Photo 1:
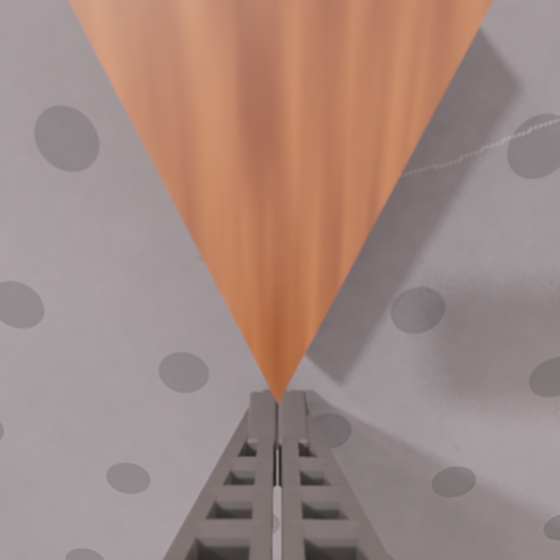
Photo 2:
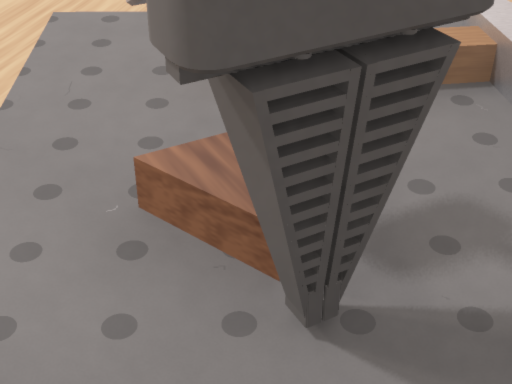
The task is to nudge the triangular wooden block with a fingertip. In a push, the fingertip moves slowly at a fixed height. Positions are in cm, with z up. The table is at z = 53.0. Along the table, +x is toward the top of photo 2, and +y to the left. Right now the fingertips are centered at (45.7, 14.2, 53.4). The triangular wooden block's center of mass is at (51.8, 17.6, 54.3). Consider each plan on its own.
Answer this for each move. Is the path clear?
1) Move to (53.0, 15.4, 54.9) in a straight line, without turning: No
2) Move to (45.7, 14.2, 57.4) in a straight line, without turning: Yes
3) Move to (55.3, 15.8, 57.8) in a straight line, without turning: No
